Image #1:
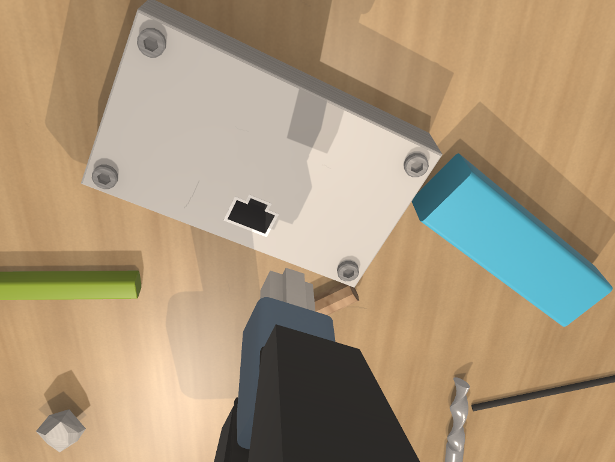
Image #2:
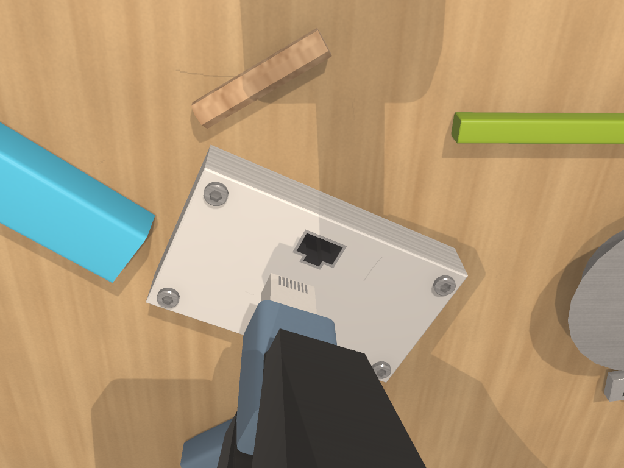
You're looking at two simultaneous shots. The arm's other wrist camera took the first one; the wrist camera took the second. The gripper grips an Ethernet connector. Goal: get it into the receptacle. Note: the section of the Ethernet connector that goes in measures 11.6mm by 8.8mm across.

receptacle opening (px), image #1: (251, 217)
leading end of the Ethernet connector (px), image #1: (286, 286)
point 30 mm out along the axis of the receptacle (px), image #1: (246, 279)
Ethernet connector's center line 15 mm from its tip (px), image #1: (287, 326)
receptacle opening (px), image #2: (319, 249)
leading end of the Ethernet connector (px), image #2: (287, 289)
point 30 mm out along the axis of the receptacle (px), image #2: (327, 314)
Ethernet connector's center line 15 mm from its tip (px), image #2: (288, 329)
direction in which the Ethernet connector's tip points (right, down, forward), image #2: [-0.05, -0.52, 0.85]
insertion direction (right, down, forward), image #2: [-0.05, -0.52, 0.85]
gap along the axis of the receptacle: 26.2 mm
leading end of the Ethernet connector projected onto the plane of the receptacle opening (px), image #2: (286, 234)
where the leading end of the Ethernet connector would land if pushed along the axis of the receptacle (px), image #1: (285, 232)
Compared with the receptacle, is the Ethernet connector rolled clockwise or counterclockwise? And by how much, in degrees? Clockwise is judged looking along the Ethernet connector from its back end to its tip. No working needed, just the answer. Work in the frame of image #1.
counterclockwise, 3.0°
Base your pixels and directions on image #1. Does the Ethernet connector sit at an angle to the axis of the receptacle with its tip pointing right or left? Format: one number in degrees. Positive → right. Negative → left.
0.0
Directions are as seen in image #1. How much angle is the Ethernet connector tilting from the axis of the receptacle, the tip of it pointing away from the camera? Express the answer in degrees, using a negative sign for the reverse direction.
0.0
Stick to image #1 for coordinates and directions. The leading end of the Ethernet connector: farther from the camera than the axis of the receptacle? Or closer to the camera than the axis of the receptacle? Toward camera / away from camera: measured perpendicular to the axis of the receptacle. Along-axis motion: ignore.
farther
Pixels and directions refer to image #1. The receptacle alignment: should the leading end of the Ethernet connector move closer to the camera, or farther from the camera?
closer
